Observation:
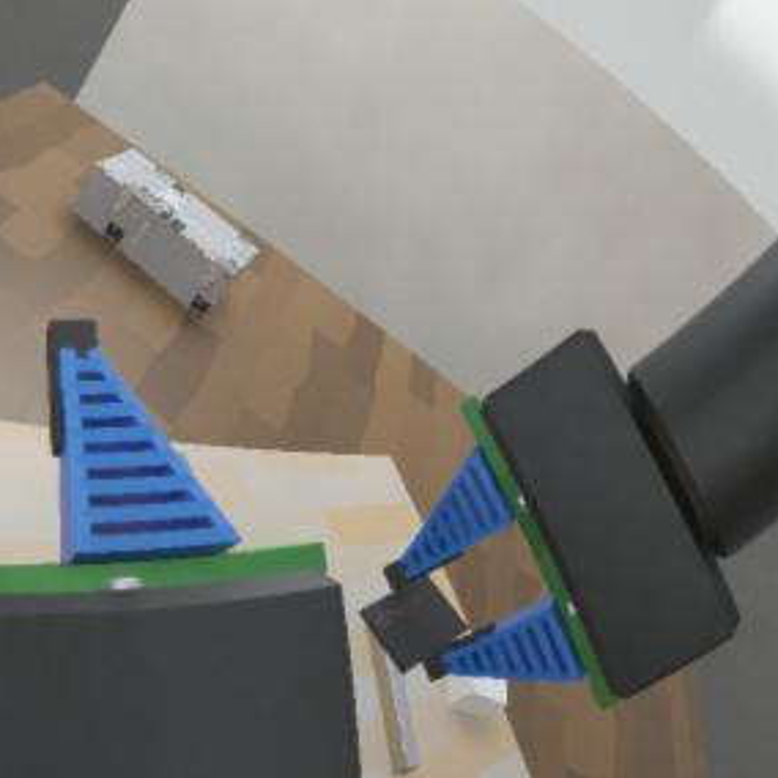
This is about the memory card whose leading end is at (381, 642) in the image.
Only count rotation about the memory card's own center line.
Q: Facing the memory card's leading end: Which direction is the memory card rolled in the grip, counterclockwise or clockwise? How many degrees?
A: 16° counterclockwise
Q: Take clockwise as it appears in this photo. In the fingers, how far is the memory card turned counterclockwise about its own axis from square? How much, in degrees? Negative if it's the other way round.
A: +16
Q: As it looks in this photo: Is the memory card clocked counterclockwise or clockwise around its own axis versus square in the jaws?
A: Counterclockwise
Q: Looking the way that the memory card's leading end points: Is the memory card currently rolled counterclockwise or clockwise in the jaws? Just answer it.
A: Clockwise
